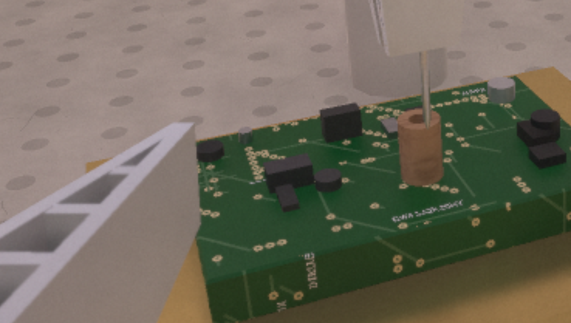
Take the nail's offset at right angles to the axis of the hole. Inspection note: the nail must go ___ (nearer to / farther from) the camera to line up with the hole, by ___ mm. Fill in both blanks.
Farther from, 7.1 mm

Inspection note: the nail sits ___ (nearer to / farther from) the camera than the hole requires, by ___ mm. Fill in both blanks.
Nearer to, 7.1 mm

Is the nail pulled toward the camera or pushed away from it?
pulled

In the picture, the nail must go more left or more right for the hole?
More left

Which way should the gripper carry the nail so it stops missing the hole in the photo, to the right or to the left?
It should carry it to the left.
